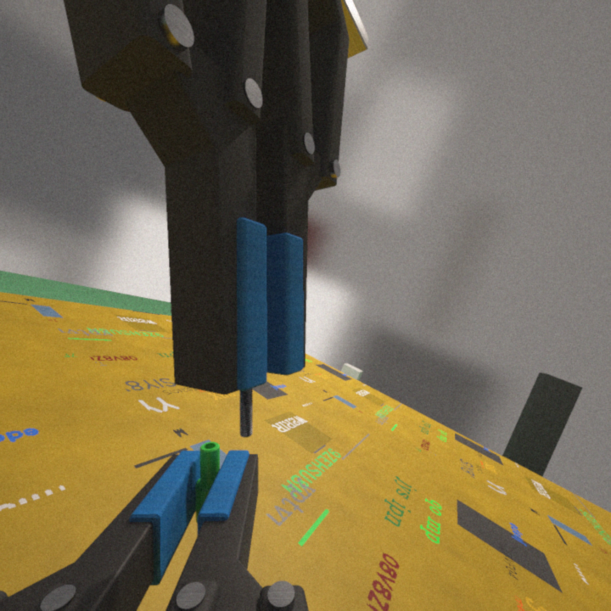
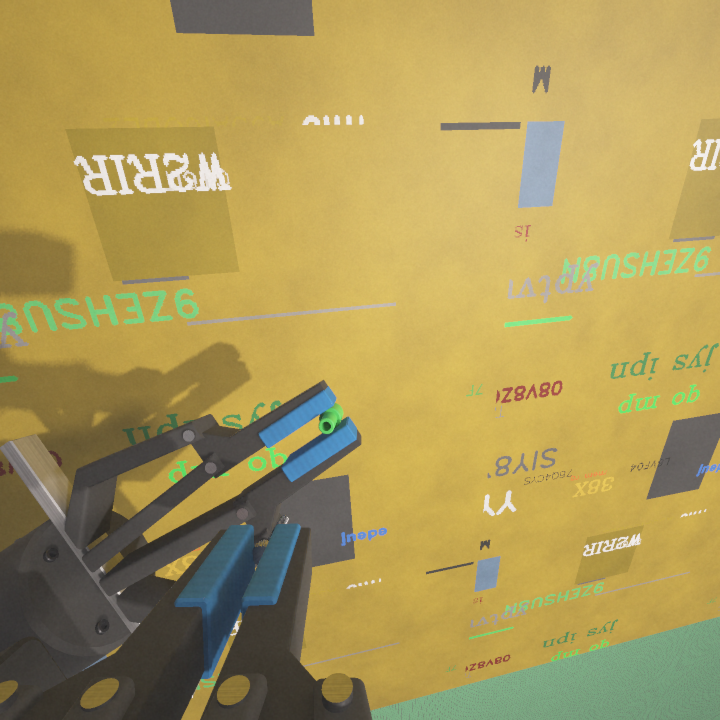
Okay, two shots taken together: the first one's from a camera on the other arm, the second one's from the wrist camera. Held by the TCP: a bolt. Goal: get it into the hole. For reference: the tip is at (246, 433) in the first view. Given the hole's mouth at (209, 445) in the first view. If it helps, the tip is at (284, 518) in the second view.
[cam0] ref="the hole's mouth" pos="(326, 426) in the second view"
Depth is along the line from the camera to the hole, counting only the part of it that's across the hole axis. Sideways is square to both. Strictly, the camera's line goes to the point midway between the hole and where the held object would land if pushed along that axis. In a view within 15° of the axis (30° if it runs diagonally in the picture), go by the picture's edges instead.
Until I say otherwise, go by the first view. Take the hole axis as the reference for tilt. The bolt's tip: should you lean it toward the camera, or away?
toward

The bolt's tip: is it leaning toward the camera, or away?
away

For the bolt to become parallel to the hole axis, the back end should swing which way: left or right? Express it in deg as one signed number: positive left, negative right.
-1

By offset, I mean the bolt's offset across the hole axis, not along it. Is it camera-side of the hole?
Yes.

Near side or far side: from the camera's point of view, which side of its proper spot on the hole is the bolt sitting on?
Near side

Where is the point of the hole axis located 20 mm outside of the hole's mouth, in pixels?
(209, 384)

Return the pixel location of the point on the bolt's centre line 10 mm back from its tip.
(246, 395)

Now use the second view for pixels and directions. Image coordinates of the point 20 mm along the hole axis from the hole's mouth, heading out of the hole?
(317, 442)

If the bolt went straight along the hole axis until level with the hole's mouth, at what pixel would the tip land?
(295, 496)

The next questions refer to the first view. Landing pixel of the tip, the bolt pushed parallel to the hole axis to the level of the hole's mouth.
(246, 501)
